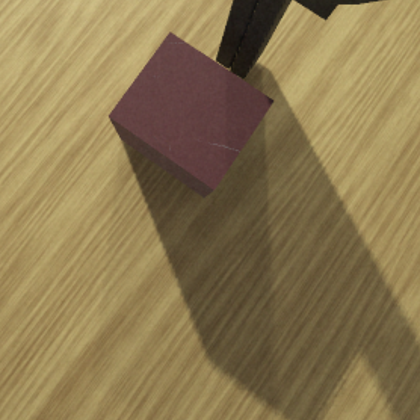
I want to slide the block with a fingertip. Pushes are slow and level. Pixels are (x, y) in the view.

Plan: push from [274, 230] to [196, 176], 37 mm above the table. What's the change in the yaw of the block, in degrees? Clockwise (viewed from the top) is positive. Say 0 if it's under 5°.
14

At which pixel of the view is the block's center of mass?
[188, 122]
